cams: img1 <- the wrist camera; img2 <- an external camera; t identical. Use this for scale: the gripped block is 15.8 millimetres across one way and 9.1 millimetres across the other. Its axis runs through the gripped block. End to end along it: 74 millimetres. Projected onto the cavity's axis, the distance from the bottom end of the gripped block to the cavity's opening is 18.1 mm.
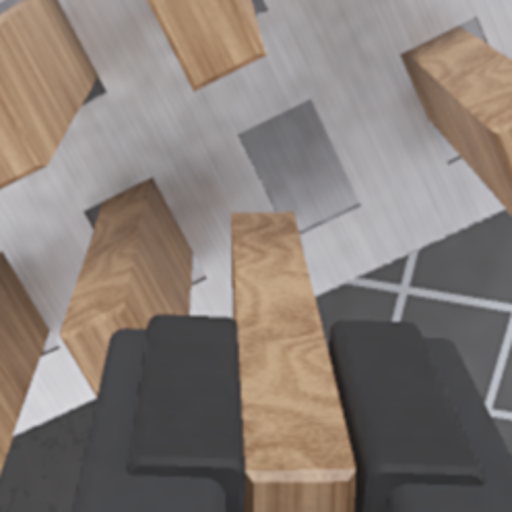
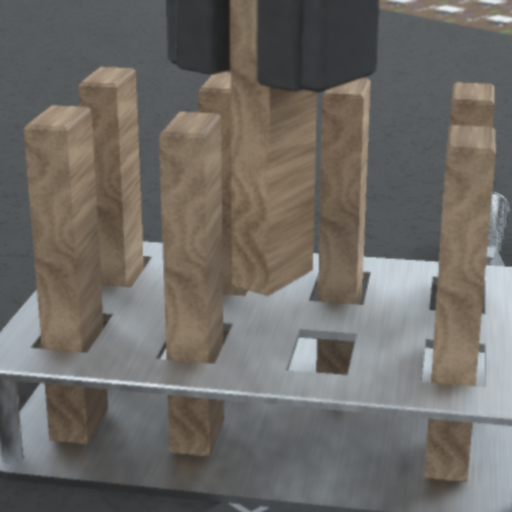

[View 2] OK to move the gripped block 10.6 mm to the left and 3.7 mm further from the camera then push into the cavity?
Not yet. That move goes the wrong way. Roll the gripped block 26 degrees anticlockwise, as seen from its back end. Move the gripped block 10.6 mm to the right and 3.7 mm further from the camera. Then guide it straight in.

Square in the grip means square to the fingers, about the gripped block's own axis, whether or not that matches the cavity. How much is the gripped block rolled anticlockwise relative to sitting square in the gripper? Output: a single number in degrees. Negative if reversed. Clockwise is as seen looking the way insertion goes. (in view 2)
+3

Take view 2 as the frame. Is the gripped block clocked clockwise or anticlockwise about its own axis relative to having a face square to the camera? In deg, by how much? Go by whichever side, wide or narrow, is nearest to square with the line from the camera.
35 degrees clockwise

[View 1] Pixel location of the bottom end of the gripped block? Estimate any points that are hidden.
(262, 262)

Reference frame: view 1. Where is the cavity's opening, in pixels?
(299, 170)

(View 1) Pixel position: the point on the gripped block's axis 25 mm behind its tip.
(270, 328)

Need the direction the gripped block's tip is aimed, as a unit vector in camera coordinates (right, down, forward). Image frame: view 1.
[0.01, -0.34, 0.94]

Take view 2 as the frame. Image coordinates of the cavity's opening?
(322, 351)

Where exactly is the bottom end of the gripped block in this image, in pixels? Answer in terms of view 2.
(273, 280)

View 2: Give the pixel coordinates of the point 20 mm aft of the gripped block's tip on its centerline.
(273, 188)

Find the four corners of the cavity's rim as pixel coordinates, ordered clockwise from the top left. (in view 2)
(299, 328), (357, 333), (347, 375), (285, 370)

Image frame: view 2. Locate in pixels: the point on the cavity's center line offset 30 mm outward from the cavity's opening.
(325, 220)

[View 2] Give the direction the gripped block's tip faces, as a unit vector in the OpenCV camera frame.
[0.00, 0.92, 0.40]

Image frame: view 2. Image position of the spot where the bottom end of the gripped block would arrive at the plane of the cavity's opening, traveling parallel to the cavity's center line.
(272, 358)

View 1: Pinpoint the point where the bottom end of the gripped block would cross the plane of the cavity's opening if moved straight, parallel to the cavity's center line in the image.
(257, 225)
